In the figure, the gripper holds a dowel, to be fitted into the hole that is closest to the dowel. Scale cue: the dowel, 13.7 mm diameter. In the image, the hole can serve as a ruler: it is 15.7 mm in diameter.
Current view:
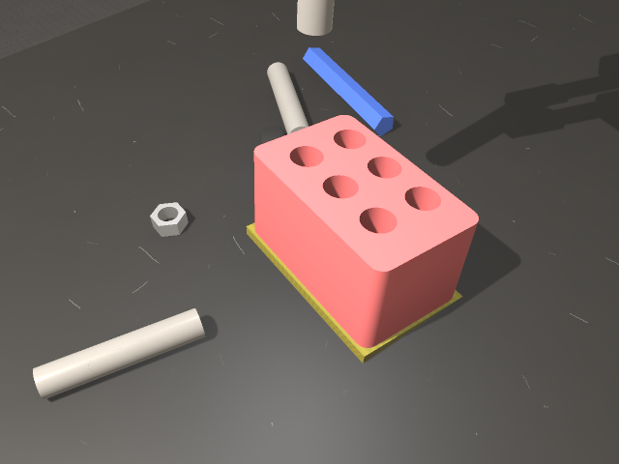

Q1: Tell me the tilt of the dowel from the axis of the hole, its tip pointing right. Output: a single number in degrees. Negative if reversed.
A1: 0
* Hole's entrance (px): x=306, y=156
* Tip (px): x=314, y=27
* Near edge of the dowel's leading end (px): x=313, y=35
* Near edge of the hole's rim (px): x=306, y=166
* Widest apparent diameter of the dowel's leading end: 35 px
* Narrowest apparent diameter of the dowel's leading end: 16 px
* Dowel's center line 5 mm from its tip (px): x=315, y=14
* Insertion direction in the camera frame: [-0.05, 0.71, 0.70]
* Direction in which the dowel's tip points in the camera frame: [-0.05, 0.71, 0.70]
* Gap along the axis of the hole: 63 mm
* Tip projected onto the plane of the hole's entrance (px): x=306, y=157
